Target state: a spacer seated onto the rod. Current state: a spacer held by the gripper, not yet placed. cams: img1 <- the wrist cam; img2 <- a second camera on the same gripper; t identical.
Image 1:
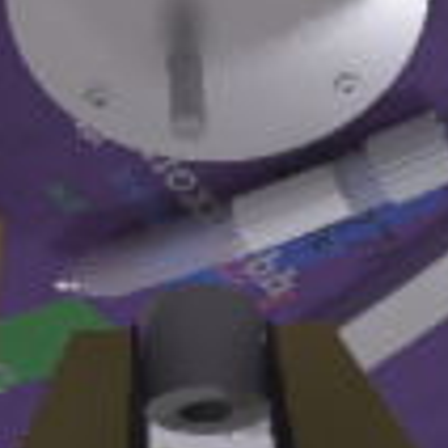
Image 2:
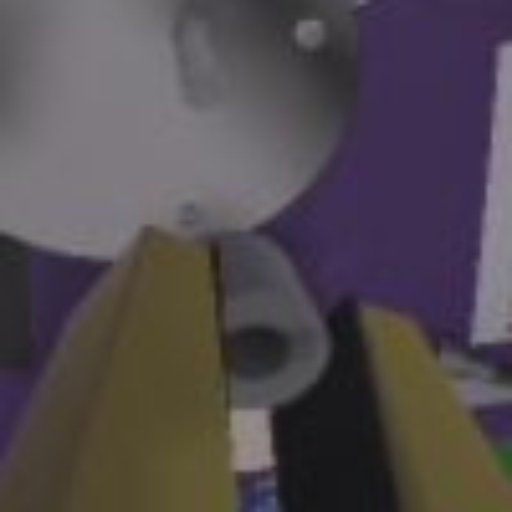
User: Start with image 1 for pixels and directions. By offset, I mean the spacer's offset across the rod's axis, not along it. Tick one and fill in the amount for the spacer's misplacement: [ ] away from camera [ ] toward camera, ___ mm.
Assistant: Toward camera, 3.5 mm
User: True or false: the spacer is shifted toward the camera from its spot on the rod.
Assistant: True
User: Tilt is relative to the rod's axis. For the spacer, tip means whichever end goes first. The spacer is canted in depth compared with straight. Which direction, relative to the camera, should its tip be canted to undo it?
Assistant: Away from the camera
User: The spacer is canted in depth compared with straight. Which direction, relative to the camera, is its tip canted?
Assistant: Toward the camera
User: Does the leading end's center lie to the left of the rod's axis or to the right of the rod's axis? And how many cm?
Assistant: 0.00 cm
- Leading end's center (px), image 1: (200, 310)
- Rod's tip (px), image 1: (188, 128)
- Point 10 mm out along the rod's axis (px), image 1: (190, 166)
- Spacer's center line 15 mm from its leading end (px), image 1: (207, 403)
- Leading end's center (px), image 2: (224, 284)
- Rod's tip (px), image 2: (203, 92)
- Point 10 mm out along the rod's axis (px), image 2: (210, 124)
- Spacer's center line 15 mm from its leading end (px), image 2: (251, 347)
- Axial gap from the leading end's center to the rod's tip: 4.50 cm
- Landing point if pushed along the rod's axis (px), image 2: (191, 109)
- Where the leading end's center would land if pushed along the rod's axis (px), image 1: (187, 113)
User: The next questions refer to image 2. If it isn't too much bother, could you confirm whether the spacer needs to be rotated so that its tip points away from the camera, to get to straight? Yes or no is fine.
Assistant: No
